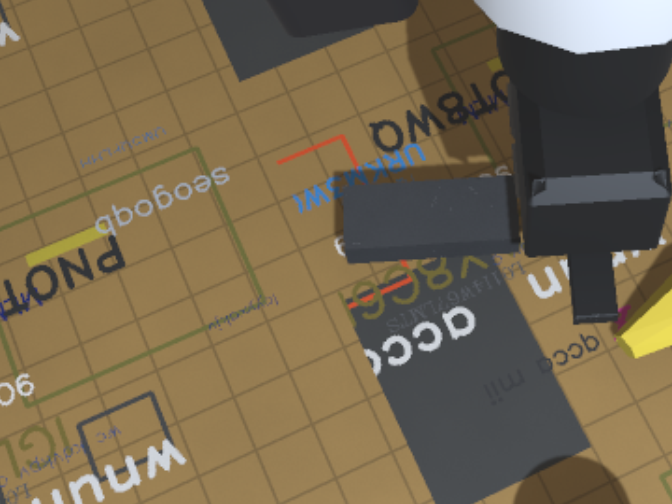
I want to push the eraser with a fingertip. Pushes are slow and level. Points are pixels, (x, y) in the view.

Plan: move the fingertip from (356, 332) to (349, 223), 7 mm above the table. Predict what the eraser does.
It slides, and turns clockwise by about 30° (seen from above).
